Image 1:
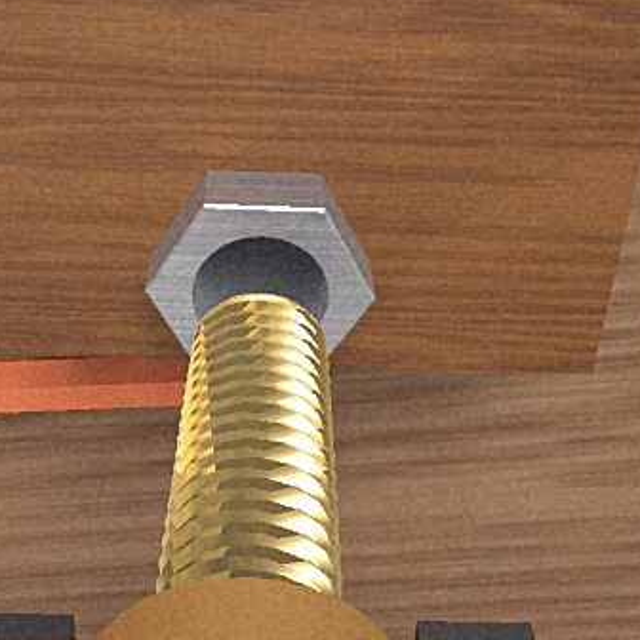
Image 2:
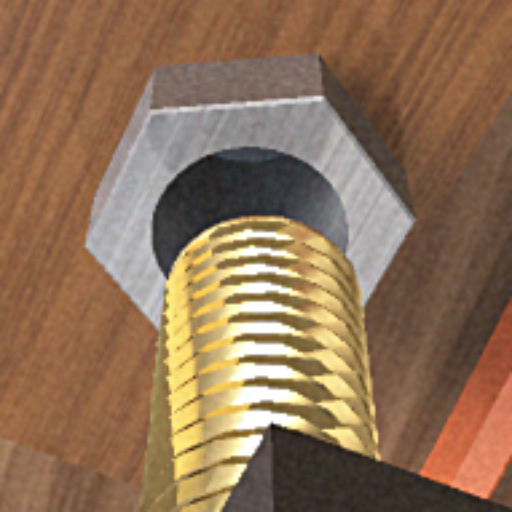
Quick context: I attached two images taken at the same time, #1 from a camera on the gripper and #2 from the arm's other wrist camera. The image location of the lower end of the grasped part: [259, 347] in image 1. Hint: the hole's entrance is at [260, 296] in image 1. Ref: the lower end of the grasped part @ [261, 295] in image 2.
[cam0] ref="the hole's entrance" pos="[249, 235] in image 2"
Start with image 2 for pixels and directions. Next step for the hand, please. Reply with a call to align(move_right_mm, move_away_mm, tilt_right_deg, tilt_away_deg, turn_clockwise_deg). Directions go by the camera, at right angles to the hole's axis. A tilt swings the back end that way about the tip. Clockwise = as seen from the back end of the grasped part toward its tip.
align(-1.2, -0.6, 0, -1, 0)
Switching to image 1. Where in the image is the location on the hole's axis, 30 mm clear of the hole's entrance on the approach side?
[259, 424]
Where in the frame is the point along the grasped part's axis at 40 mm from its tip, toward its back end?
[250, 562]
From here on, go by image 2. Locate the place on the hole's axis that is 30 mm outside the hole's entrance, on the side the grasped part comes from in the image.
[250, 400]
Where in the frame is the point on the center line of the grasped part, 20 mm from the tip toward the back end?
[262, 418]
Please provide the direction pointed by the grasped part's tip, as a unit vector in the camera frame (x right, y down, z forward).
[0.01, -0.46, 0.89]
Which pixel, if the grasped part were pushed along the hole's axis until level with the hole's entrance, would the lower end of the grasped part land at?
[260, 239]
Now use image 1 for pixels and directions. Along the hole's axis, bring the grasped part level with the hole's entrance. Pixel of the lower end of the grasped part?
[260, 303]
